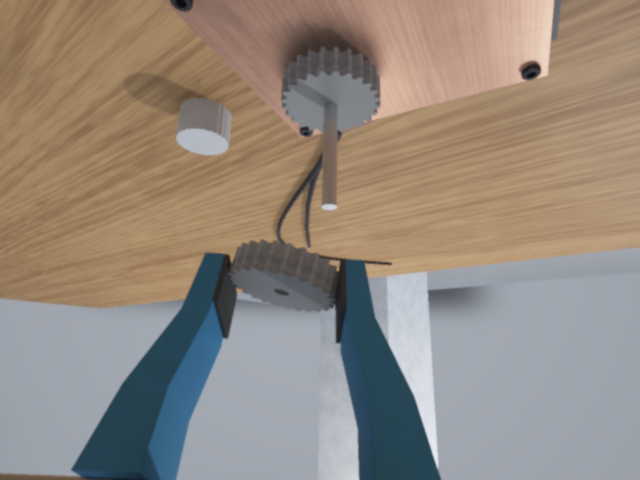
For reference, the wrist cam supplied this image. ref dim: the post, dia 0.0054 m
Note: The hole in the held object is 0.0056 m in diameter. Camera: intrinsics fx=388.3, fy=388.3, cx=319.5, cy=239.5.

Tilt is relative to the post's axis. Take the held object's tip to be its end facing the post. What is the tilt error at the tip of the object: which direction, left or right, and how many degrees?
Right, 12°

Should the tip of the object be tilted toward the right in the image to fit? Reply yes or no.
no

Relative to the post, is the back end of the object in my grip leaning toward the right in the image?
No

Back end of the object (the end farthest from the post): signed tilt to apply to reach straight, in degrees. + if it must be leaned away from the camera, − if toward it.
10°

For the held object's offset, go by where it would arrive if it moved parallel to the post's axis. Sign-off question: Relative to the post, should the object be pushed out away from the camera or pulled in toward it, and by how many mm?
In toward the camera, 6.5 mm

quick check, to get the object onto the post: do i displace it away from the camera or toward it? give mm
toward the camera, 6.5 mm

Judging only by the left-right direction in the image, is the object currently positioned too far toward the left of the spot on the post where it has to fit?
Yes

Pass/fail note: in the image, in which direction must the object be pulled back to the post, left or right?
Right

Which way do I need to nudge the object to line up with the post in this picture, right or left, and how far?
Right, 13.4 mm
